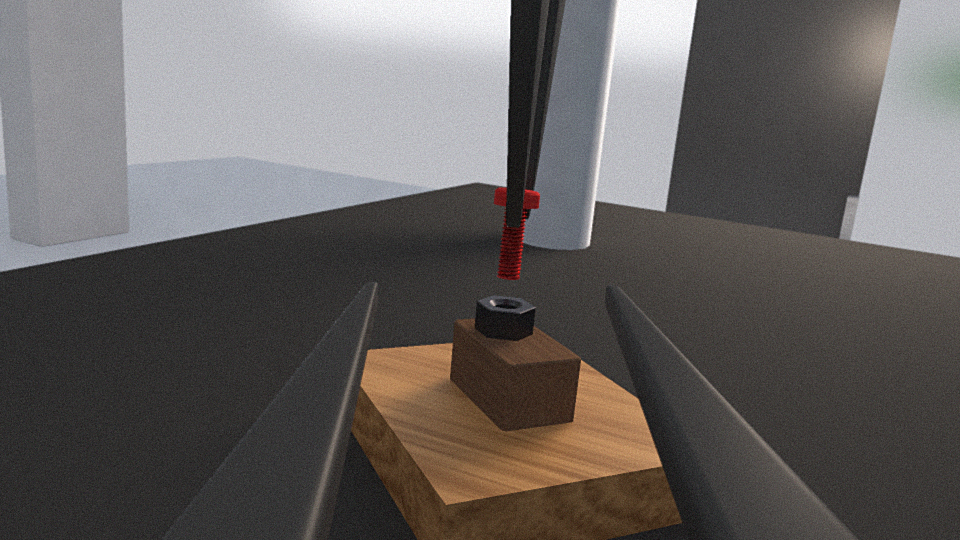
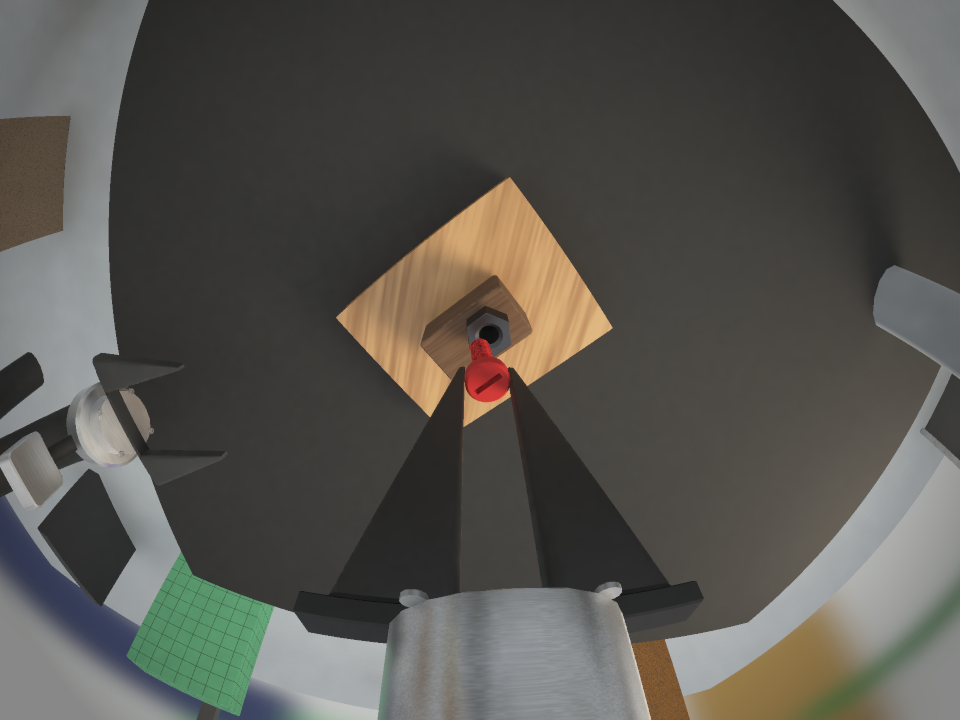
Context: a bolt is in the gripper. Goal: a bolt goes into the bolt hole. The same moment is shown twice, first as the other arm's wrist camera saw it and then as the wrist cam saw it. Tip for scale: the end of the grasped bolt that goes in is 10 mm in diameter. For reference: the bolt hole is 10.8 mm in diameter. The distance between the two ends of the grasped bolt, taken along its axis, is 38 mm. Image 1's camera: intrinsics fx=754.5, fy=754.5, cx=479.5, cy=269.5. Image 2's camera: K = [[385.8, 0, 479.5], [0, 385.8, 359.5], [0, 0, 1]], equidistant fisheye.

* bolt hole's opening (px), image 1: x=506, y=303
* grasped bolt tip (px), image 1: x=508, y=277
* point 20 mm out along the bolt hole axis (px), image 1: x=510, y=259
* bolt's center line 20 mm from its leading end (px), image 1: x=513, y=231
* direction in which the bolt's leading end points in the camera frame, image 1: [-0.10, 0.98, 0.18]
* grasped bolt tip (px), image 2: x=479, y=347
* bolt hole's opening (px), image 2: x=489, y=336
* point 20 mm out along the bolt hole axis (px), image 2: x=490, y=351
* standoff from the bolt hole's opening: 13.2 mm
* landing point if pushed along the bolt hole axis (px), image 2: x=479, y=337
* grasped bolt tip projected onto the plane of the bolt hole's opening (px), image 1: x=505, y=307

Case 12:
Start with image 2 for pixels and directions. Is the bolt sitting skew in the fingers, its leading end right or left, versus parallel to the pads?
left

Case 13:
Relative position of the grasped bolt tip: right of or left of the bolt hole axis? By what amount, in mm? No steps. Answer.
left, 5.2 mm

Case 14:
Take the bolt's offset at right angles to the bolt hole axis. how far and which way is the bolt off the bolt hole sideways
5.2 mm left

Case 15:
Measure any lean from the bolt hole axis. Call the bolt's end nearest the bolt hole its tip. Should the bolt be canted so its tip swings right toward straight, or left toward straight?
Right

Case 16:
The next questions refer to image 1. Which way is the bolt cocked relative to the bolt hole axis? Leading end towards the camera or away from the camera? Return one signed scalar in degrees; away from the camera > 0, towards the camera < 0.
-4
